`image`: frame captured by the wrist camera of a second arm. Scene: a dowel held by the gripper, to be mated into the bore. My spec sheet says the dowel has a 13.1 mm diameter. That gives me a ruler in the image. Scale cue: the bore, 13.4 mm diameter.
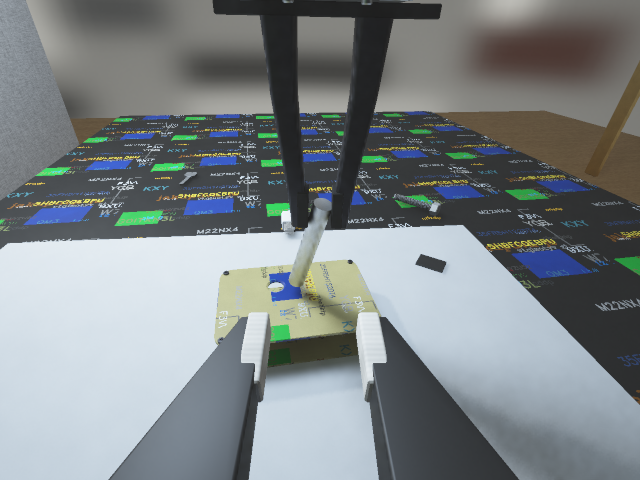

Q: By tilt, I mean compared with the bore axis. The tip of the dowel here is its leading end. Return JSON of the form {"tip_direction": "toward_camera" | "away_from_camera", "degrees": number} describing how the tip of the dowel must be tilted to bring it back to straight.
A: {"tip_direction": "toward_camera", "degrees": 13}
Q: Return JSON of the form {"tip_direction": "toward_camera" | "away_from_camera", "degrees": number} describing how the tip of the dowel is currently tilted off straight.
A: {"tip_direction": "away_from_camera", "degrees": 13}
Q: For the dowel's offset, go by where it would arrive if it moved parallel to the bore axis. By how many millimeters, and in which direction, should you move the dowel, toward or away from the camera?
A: 6.3 mm away from the camera
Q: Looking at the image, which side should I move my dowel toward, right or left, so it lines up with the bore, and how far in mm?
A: Left, 17.2 mm
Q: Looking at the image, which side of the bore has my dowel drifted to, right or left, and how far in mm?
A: Right, 17.2 mm
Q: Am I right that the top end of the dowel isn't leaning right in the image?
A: No
